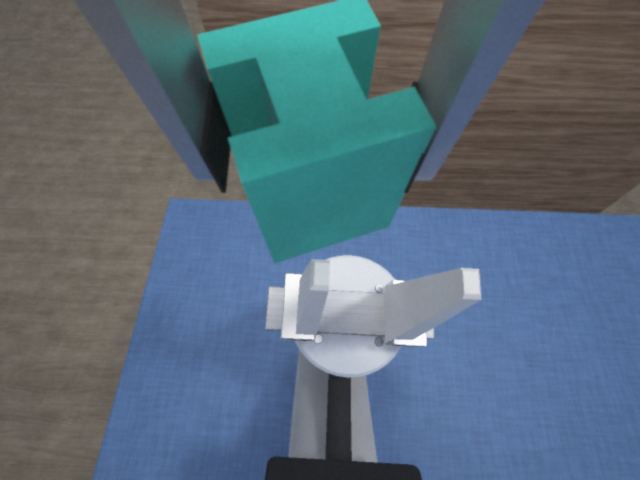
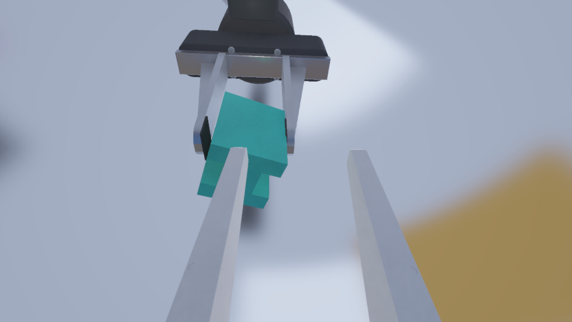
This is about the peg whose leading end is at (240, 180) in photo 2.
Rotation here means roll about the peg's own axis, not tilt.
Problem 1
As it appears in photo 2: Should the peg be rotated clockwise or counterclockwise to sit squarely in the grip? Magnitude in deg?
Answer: 19 degrees counterclockwise
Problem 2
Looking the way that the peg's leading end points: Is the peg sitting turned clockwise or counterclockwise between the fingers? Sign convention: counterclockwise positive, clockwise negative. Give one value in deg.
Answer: +19
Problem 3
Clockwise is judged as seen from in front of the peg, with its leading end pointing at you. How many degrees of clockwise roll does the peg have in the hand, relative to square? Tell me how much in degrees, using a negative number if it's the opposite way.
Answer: +19
